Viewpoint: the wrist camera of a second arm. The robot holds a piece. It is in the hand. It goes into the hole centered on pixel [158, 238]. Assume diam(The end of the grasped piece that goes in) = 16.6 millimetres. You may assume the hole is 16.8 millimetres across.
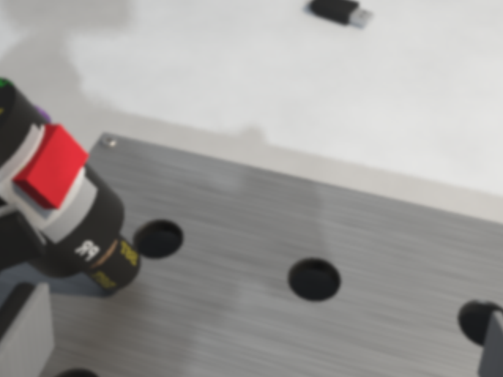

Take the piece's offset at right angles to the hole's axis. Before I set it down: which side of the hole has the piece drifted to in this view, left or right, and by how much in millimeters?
Left, 14.6 millimeters

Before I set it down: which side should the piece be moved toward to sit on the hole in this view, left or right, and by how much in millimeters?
Right, 14.6 millimeters

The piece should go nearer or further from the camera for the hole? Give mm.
Further, 14.2 mm.

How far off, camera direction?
14.2 mm too close to the camera.

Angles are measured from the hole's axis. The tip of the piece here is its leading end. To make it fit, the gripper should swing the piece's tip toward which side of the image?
Left
